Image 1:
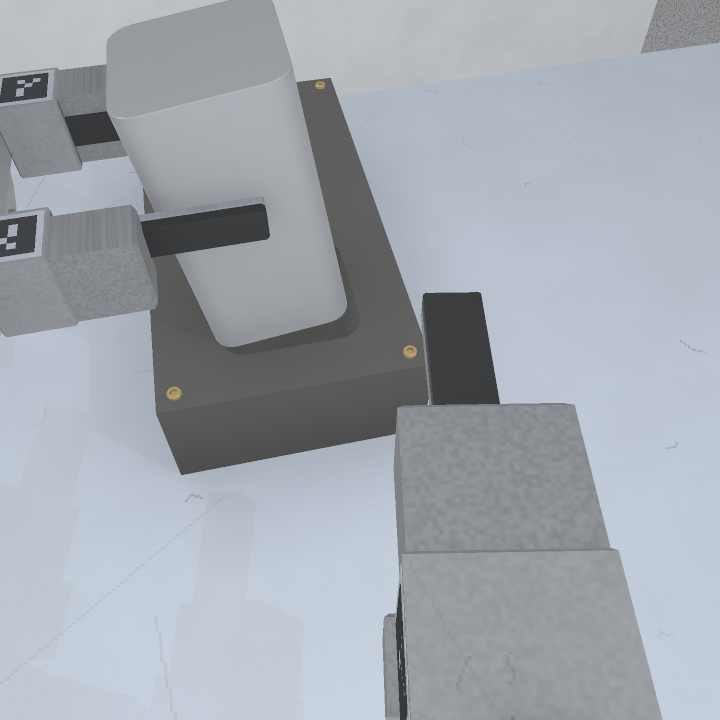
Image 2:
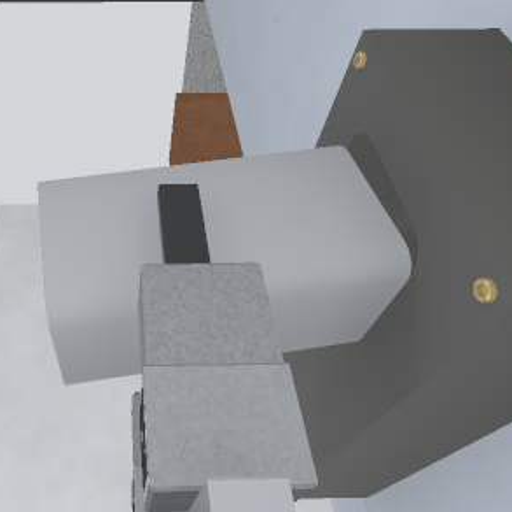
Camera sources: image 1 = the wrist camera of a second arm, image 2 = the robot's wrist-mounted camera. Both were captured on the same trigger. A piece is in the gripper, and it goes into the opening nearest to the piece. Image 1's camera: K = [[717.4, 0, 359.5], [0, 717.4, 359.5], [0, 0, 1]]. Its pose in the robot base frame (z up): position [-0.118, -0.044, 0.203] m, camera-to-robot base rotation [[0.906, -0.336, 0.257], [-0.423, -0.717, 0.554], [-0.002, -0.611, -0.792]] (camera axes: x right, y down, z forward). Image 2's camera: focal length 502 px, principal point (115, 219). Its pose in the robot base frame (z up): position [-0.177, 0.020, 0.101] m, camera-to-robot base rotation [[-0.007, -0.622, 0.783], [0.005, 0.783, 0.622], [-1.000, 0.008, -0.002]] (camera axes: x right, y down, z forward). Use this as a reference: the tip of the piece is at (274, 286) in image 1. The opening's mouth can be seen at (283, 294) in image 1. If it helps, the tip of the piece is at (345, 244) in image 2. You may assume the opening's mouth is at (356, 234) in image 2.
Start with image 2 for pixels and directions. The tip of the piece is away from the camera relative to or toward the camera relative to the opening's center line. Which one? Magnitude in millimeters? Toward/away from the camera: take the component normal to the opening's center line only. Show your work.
Image 2: tip at (345, 244), opening at (356, 234)
Image 1: tip at (274, 286), opening at (283, 294)
Let g be the gap along the axis, d the offset away from image 2's camera, and s the offset downward in image 2
s ≈ 2.6 mm
In image 2 it looks 2.6 mm out along the axis: 0.9 g + 0.43 d = 2.6
In image 1 it looks -2.5 mm across the axis (right is positive): 0.54 d - 0.84 s = -2.5
Solving: g = 3.2 mm, d = -0.6 mm
So: Toward, 0.6 mm
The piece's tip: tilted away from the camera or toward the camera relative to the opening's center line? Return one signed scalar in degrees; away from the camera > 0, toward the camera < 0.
4
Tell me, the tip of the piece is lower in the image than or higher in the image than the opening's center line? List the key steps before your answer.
Tip at (345, 244), opening at (356, 234)
Gap along the axis ≈ 3.2 mm
Pushed straight in, it lands at (357, 244)
Its miss has a component of 9.8 px down in the image
Scale that way ≈ 3.74 px/mm
Offset = 9.8 / 3.74 = 2.6 mm
So: Lower
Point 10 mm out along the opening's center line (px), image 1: (280, 272)
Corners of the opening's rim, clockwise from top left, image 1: (209, 258), (336, 238), (365, 334), (222, 358)
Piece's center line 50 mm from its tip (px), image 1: (229, 155)
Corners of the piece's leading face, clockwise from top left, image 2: (338, 134), (420, 265), (353, 349), (297, 231)
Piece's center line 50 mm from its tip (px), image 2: (162, 269)
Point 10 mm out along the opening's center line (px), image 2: (319, 235)
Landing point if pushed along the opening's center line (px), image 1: (275, 293)
